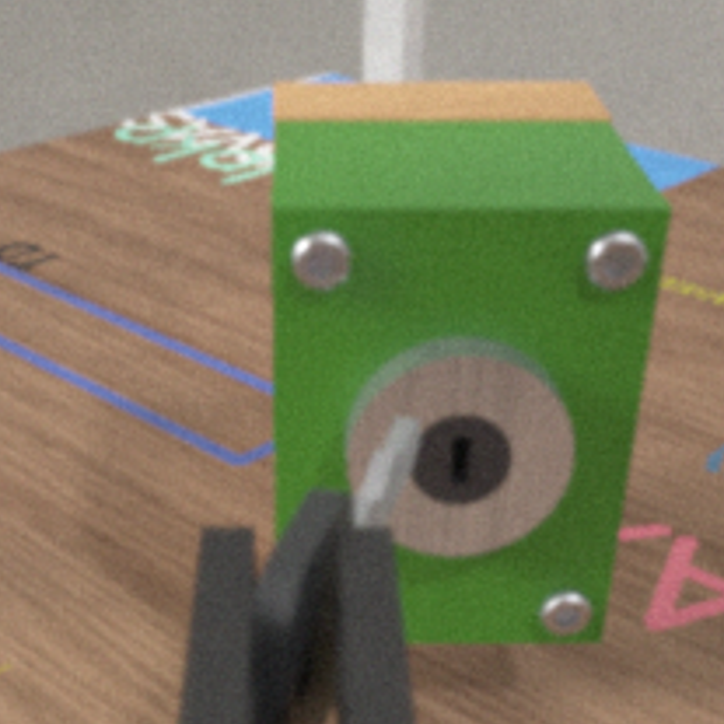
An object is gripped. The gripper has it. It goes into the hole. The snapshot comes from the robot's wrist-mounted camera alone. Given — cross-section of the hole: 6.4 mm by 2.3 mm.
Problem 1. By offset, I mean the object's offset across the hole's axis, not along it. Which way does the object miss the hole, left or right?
left

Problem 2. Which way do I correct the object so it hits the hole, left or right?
right

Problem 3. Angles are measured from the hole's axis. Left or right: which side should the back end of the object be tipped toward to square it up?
Right

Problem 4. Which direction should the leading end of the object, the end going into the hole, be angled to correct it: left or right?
left

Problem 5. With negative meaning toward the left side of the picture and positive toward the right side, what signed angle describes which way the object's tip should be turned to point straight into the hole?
-15°

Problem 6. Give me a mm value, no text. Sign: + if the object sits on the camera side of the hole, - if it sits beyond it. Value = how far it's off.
11.9

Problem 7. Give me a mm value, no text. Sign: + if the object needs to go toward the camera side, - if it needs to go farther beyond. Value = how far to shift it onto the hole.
-11.9

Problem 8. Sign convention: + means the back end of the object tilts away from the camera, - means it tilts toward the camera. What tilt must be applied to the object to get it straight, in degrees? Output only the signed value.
+6

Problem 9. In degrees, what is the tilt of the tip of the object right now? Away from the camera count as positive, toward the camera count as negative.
+6°

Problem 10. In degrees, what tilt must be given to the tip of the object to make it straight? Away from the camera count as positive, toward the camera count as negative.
-6°
